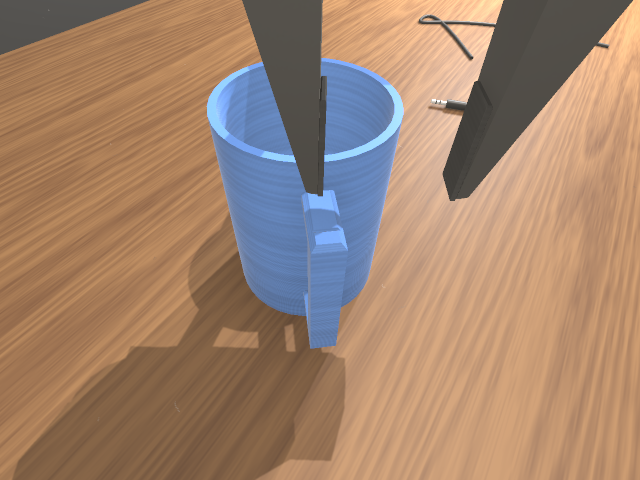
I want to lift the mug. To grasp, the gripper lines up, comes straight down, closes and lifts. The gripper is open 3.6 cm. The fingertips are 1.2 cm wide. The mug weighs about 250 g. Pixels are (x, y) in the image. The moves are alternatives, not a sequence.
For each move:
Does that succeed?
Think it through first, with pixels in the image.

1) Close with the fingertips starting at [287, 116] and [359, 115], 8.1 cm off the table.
Way in: a finger hits the mug at [365, 69].
Answer: No

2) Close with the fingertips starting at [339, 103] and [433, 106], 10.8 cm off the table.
Way in: clear.
Between the pads: nothing. They close 0.3 cm short of it.
Answer: No

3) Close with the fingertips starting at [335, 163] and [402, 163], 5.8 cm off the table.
Way in: clear.
The fingers overlap it by 4.7 cm from their tips.
Width at the pads: 1.1 cm
Once gripped, the pads press on it about 10° from head-on.
Weight: about 250 g
Center of mass: [308, 214], 4.0 cm horizontally from the middle of where it's gripped
The pads can hold that.
Answer: Yes

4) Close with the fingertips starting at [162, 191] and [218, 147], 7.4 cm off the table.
Way in: a finger hits the mug at [215, 90].
Answer: No
